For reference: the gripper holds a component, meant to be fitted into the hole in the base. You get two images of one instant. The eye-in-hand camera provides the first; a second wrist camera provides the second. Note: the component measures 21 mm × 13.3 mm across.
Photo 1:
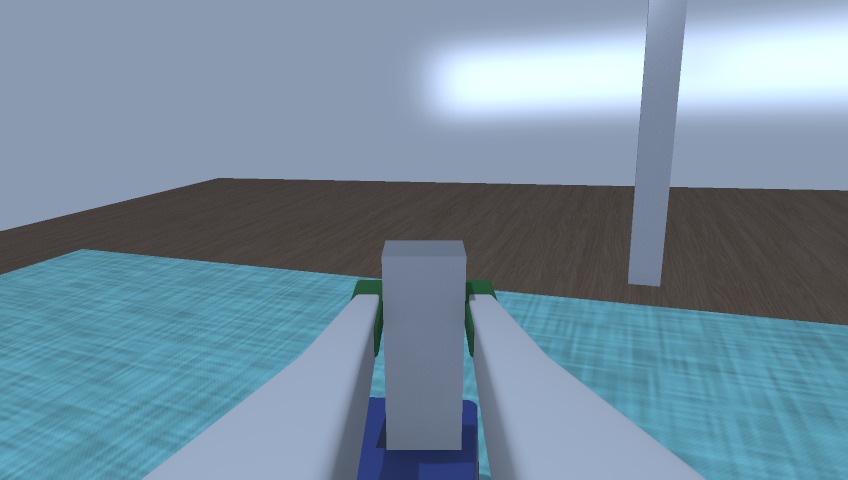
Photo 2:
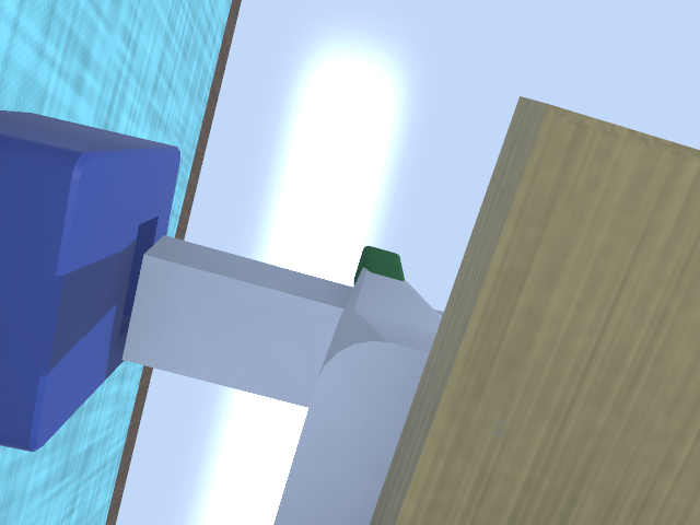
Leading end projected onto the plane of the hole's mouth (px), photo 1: (424, 440)
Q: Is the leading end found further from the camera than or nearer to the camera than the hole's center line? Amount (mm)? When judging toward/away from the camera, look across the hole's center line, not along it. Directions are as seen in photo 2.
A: Nearer, 2.1 mm
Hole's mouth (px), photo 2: (139, 274)
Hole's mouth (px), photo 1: (415, 433)
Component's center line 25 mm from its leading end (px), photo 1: (423, 359)
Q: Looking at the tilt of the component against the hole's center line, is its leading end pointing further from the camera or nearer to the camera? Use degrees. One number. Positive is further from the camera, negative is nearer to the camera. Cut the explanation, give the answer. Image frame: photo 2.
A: -1
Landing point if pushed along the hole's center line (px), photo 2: (132, 293)
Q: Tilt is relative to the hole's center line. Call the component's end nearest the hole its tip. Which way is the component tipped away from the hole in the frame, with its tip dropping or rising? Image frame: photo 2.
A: rising
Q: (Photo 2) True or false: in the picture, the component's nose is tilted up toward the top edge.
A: True
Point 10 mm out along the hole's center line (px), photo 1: (413, 404)
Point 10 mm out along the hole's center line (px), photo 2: (190, 286)
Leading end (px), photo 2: (143, 295)
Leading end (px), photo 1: (423, 434)
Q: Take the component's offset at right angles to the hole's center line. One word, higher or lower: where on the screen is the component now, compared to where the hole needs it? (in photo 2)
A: lower
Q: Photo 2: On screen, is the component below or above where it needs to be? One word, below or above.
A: below
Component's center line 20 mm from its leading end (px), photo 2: (246, 323)
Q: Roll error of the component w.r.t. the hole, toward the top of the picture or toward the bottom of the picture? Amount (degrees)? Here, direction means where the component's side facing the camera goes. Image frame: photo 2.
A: Down, 7°
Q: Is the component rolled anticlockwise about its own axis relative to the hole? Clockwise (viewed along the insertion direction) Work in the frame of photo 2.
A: Yes
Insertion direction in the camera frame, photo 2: [-0.97, -0.22, -0.07]
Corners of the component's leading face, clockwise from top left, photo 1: (389, 419), (458, 419), (461, 450), (386, 450)
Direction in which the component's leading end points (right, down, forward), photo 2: [-0.96, -0.27, -0.08]
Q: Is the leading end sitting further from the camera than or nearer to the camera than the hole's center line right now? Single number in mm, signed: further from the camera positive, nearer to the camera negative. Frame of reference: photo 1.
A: -3.5
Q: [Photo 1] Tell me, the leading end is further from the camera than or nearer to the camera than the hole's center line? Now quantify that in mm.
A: Nearer, 3.5 mm
